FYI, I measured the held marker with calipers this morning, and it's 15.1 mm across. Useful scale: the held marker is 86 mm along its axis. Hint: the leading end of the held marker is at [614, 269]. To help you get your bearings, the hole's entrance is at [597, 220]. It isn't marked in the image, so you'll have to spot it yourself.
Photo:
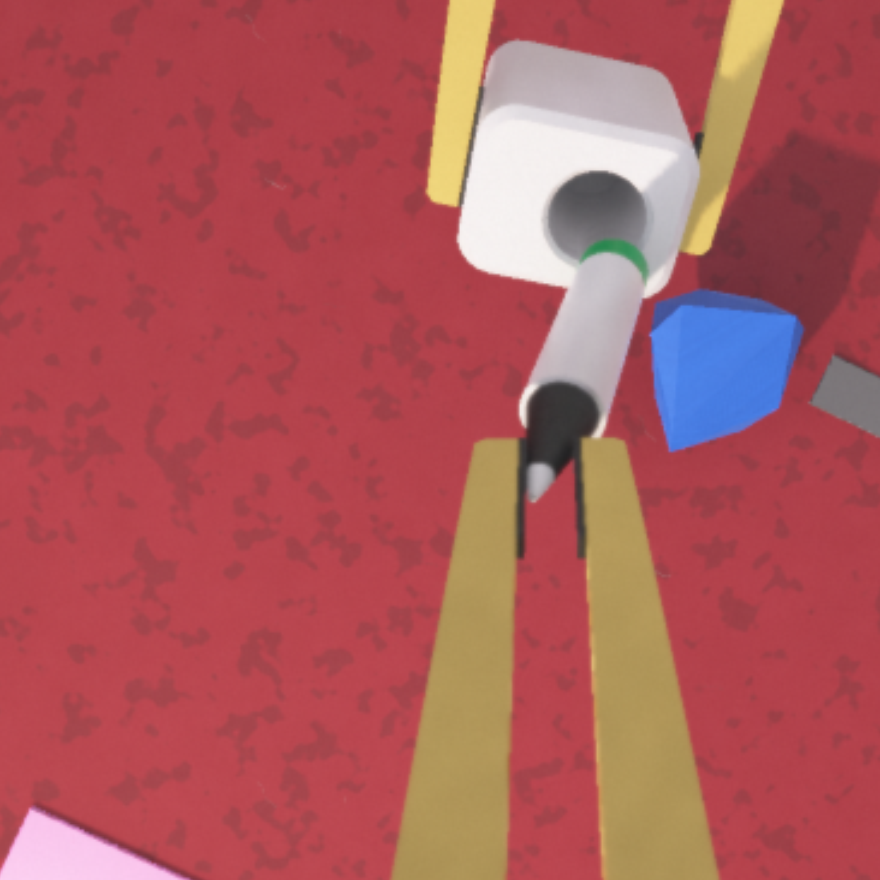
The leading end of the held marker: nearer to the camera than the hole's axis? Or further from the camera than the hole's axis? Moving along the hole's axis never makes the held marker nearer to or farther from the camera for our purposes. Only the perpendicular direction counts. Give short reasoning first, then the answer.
Leading end at [614, 269], hole at [597, 220]
Gap along the axis ≈ 1.5 mm
Pushed straight in, it lands at [614, 266]
Its miss has a component of 47.9 px further from the camera
Scale that way ≈ 4.32 px/mm
Offset = 47.9 / 4.32 = 11.1 mm
=> further
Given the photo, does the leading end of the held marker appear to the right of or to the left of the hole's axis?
right
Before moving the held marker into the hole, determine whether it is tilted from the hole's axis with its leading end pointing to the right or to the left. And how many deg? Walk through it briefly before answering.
Leading end at [614, 269]
50 mm back along its center line: [573, 383]
If it were straight, that would be at [629, 385]
The difference has a component of 55.6 px to the left
At about 5.61 px/mm, that's 55.6 / 5.61 = 9.9 mm
Its tail end leans asin(9.9 / 50) = 11° that way, so its leading end points to the right
=> right, 11 degrees
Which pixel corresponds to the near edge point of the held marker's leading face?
[611, 241]
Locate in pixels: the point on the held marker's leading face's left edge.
[584, 271]
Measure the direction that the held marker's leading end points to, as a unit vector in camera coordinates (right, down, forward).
[0.20, -0.51, 0.84]
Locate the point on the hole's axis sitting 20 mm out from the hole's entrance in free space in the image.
[601, 258]
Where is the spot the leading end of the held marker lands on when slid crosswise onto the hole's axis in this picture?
[597, 223]
